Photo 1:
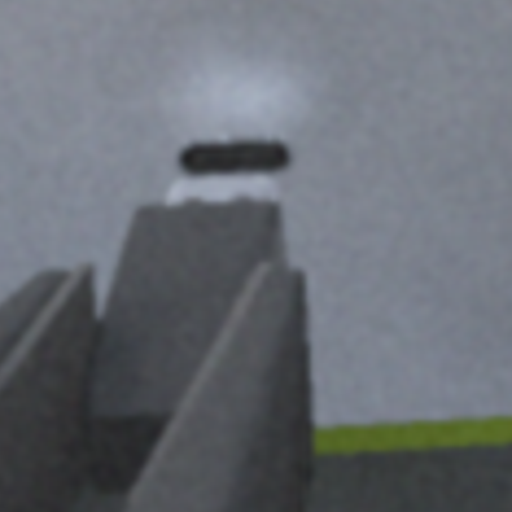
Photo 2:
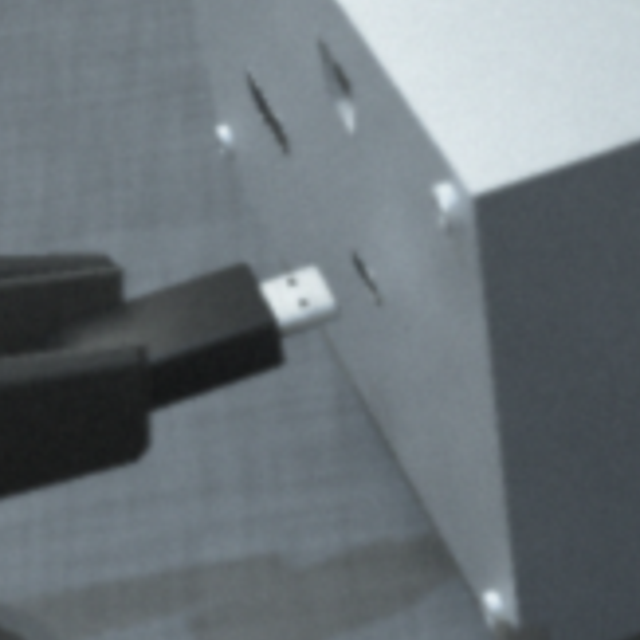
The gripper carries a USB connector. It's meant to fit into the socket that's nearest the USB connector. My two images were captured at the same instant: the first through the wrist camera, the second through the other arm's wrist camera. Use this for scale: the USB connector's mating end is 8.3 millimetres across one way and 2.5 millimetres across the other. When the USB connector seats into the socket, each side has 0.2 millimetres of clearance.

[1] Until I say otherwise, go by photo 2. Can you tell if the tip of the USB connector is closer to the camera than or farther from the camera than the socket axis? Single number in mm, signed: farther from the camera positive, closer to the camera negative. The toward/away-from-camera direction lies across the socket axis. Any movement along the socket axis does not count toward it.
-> 0.1

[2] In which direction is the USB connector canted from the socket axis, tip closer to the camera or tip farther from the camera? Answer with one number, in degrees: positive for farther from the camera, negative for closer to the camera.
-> 0

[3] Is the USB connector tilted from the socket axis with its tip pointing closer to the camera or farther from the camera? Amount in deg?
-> 0°

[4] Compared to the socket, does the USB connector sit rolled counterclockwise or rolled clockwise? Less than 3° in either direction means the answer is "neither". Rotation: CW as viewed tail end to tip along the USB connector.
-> neither
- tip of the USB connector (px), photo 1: [225, 189]
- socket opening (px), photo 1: [235, 158]
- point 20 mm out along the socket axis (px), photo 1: [198, 307]
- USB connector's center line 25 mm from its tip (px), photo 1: [174, 391]
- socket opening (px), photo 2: [367, 279]
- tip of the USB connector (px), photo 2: [327, 291]
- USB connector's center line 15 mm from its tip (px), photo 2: [195, 336]
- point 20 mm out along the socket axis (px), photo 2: [191, 339]
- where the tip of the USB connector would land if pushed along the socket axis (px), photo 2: [366, 278]
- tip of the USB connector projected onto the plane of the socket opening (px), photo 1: [232, 158]
